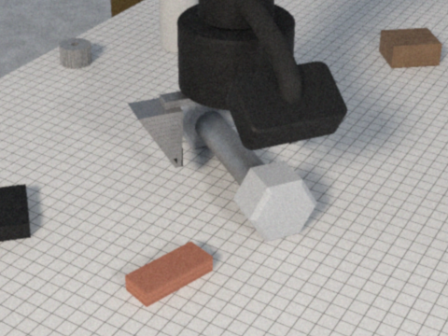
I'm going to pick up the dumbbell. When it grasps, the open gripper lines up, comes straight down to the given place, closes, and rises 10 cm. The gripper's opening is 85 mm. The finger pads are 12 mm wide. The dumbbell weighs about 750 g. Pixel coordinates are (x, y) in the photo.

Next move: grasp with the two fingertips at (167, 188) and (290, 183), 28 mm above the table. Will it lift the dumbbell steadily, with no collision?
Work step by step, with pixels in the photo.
Way in: a finger hits the dumbbell at (292, 169).
Answer: No.
